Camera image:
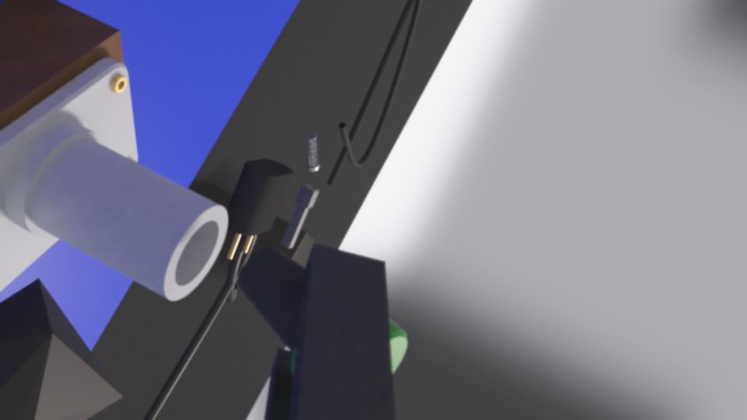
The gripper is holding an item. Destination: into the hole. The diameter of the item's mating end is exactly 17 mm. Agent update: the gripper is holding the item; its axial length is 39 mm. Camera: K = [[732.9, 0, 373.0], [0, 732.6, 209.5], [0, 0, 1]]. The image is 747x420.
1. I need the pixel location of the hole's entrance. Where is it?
(197, 253)
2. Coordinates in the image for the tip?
(258, 268)
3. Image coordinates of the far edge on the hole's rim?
(209, 259)
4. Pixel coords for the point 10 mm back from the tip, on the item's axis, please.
(285, 293)
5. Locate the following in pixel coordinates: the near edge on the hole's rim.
(184, 246)
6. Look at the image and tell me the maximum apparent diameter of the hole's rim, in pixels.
74
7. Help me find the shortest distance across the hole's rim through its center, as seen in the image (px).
27
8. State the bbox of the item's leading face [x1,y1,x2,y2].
[237, 246, 279, 290]
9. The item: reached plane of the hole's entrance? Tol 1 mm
No
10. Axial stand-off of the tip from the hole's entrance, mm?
16 mm
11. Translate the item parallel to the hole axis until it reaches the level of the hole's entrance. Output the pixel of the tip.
(205, 240)
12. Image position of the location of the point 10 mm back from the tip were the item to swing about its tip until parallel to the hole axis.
(294, 287)
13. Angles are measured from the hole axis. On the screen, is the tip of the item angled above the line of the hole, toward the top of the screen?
Yes
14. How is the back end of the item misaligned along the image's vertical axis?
Tilted down
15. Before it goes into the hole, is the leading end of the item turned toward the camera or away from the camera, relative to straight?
away
